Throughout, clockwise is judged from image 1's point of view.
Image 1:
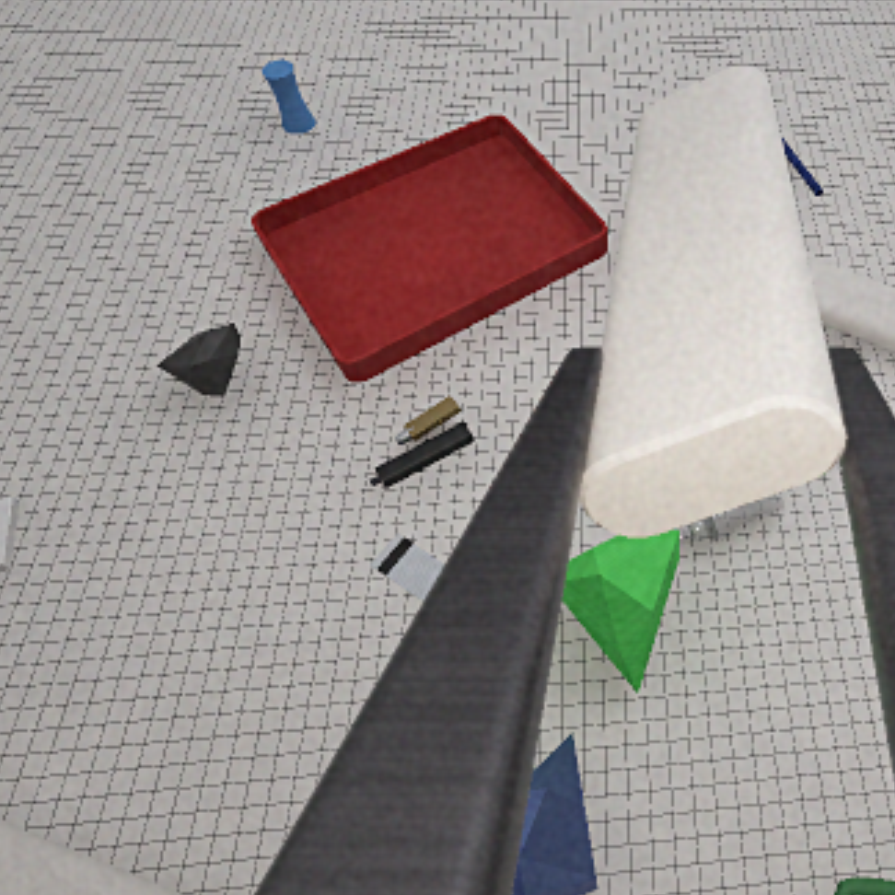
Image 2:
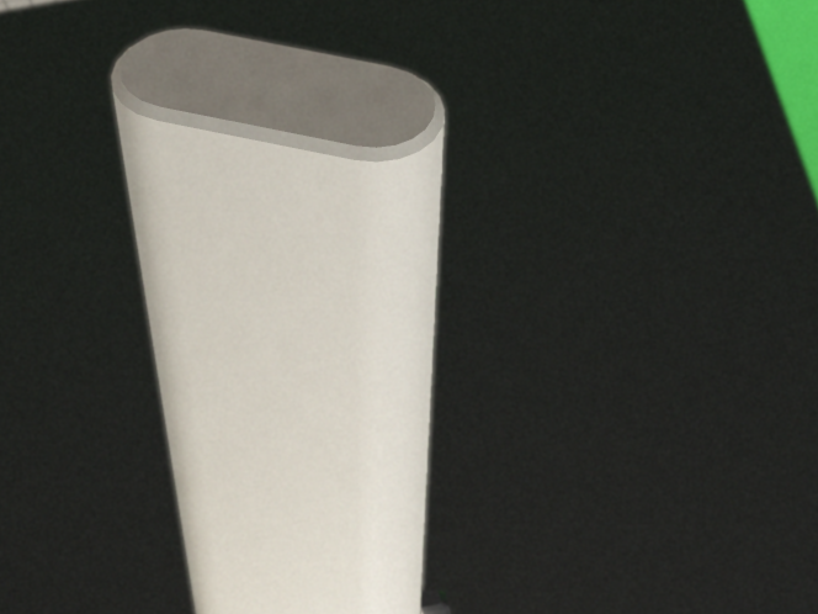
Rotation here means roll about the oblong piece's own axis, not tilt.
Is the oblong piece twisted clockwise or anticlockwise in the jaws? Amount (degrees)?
25.2 deg anticlockwise
